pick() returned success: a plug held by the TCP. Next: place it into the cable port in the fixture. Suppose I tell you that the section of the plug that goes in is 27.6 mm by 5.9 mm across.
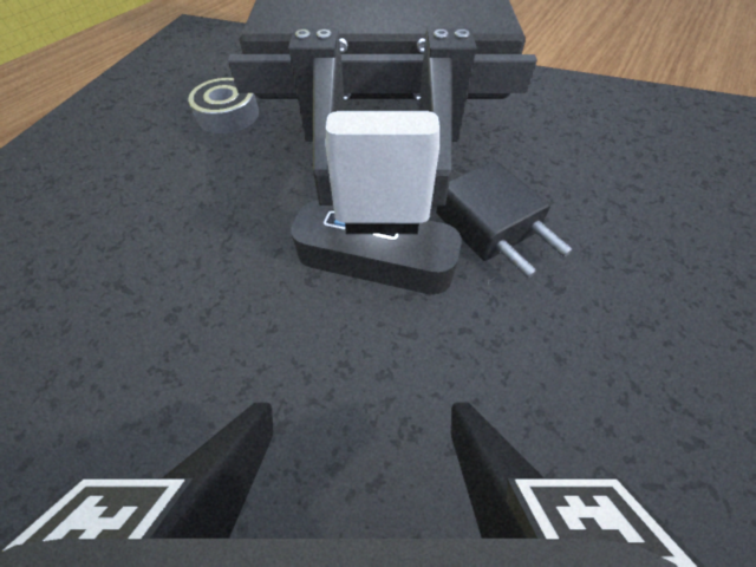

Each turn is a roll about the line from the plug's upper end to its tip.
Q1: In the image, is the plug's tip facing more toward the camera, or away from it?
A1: Away
